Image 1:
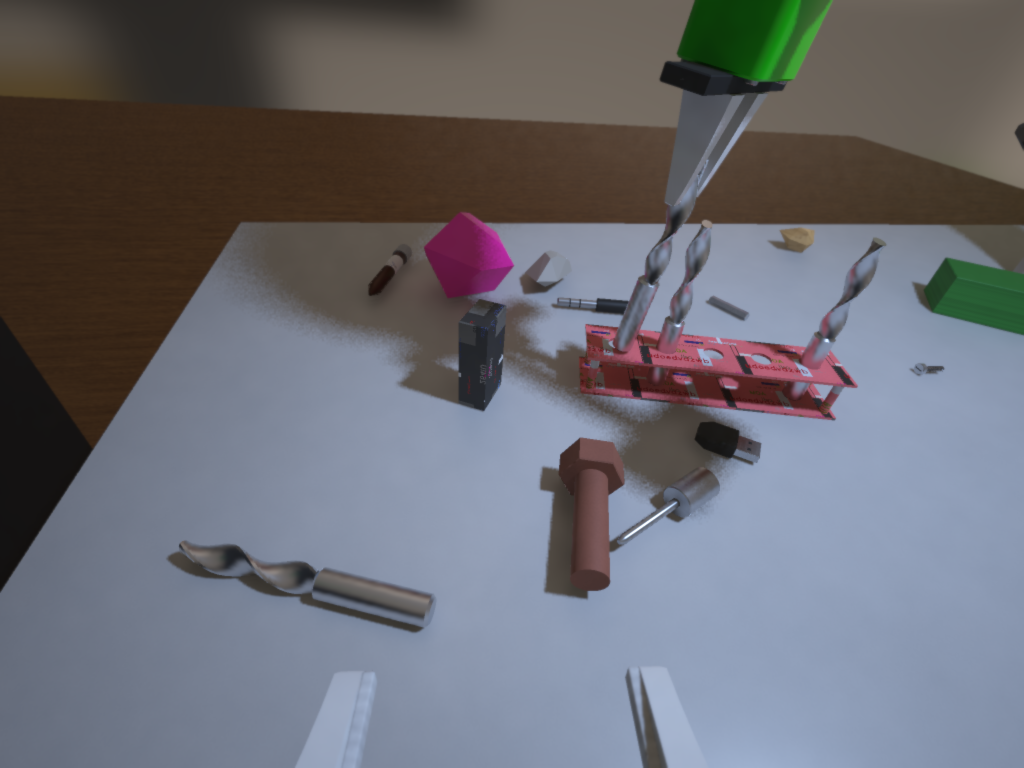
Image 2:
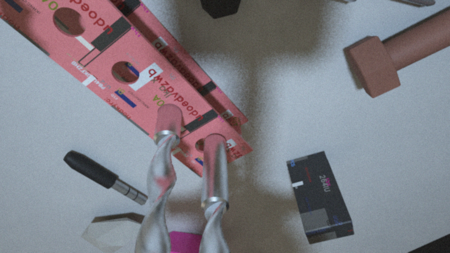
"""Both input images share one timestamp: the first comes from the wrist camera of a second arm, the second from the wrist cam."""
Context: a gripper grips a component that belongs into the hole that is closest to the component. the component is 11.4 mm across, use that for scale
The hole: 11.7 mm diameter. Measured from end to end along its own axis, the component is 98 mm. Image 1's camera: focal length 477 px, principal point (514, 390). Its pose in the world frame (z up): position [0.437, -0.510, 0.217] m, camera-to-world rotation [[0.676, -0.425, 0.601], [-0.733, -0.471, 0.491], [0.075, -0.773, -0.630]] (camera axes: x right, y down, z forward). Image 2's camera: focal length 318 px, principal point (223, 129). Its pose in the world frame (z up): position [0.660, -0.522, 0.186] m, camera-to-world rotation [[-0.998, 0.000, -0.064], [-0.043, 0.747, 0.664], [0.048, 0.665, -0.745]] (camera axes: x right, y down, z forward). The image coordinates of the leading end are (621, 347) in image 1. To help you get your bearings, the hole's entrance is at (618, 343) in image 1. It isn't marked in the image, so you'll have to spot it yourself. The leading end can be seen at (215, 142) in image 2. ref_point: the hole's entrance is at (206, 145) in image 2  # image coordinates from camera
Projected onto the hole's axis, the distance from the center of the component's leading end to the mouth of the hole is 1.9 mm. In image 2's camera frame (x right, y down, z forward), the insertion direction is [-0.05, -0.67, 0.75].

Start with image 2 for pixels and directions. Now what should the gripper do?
Tilt the component's back end 7° to the far side, pivoting on its leading end. Shift the component 4.7 mm left and 4.4 mm to the far side. Then guide it straight in.
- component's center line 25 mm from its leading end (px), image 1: (636, 310)
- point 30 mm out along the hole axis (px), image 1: (629, 297)
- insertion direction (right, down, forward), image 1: [-0.07, 0.77, 0.63]
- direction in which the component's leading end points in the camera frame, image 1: [-0.18, 0.72, 0.67]
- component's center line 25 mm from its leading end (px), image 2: (215, 175)
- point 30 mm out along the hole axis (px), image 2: (206, 192)
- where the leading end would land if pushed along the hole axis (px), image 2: (215, 139)
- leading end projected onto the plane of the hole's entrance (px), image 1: (620, 349)
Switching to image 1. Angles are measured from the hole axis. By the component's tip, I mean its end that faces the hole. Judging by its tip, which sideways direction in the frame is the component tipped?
Left
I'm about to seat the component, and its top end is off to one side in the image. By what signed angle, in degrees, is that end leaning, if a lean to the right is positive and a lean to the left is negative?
7°
